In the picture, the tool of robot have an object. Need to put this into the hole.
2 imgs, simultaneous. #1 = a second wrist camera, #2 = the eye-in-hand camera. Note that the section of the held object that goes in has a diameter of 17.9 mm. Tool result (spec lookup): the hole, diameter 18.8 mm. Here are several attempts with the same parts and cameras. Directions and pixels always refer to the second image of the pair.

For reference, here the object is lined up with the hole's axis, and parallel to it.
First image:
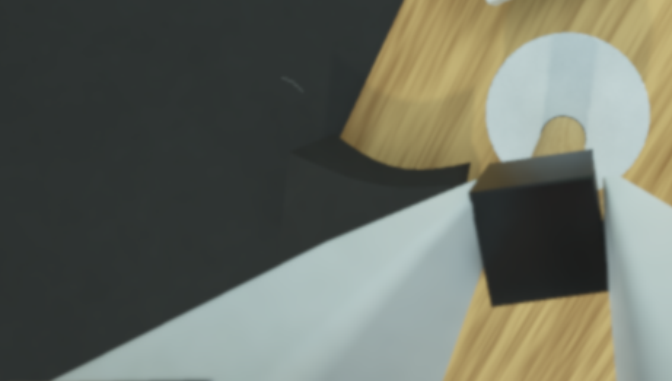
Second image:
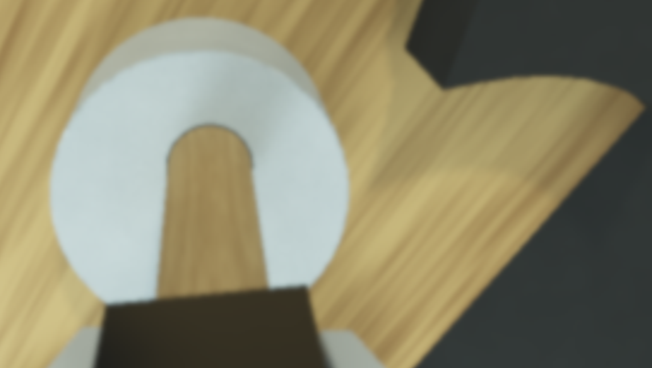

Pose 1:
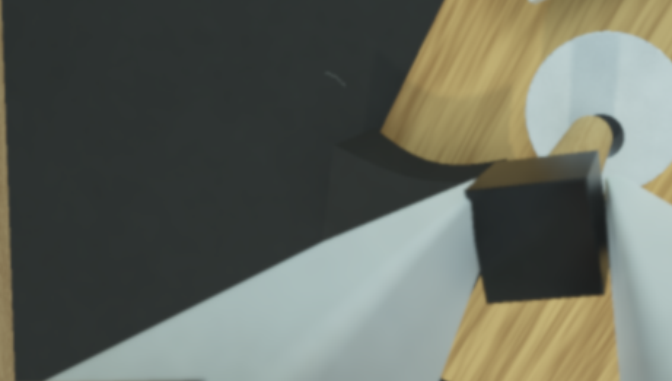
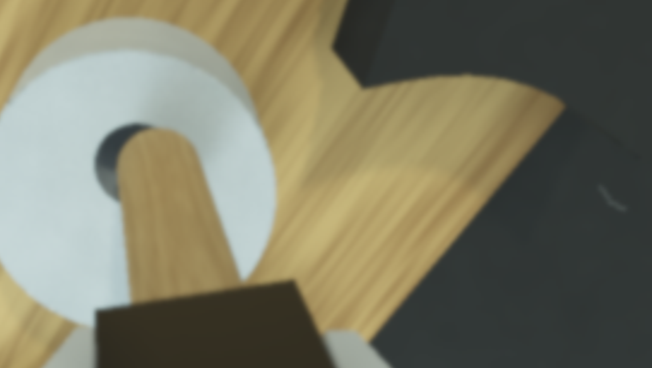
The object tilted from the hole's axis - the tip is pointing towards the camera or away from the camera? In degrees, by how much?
0 deg
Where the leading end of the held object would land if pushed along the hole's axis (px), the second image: (159, 166)
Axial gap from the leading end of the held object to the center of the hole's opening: 2 mm
